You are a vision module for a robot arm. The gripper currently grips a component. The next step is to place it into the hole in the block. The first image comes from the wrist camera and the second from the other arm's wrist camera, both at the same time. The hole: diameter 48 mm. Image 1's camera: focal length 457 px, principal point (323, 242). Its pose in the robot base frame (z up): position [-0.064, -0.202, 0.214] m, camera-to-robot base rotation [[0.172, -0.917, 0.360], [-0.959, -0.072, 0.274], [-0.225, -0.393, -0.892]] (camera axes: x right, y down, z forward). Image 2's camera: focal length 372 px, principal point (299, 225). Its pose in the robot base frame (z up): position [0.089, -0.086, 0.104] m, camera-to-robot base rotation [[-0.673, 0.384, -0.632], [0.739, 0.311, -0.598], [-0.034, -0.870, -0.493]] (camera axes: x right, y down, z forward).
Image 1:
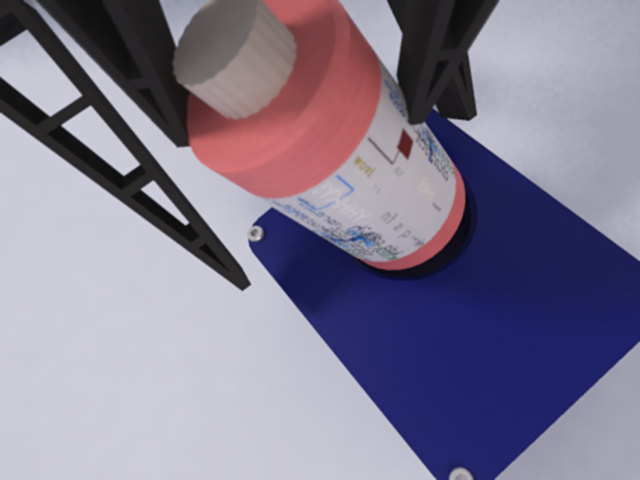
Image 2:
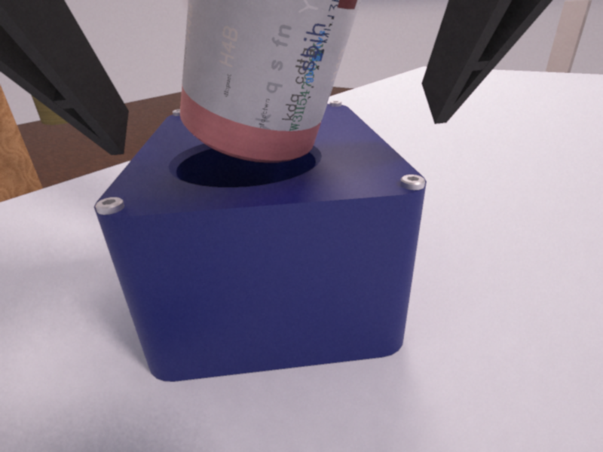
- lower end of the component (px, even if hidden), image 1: (401, 208)
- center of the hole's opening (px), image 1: (403, 213)
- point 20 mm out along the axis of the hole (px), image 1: (399, 186)
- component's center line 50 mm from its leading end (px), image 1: (324, 138)
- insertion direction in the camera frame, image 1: [0.23, 0.39, 0.89]
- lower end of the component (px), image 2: (248, 129)
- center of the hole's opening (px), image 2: (246, 157)
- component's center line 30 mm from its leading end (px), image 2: (267, 35)
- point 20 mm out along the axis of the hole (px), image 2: (240, 97)
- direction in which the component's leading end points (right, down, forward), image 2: [-0.27, 0.75, 0.60]
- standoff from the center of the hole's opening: 9 mm
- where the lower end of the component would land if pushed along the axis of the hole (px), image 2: (251, 155)
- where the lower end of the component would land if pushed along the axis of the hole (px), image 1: (403, 220)
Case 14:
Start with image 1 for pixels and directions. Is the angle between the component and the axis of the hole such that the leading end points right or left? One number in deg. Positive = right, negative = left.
20
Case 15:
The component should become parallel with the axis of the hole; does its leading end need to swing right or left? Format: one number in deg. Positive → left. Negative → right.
20
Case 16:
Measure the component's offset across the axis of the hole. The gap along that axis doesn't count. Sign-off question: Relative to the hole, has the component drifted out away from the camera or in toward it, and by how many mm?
In toward the camera, 3 mm
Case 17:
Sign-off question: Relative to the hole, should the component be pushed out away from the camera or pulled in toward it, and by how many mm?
Out away from the camera, 3 mm
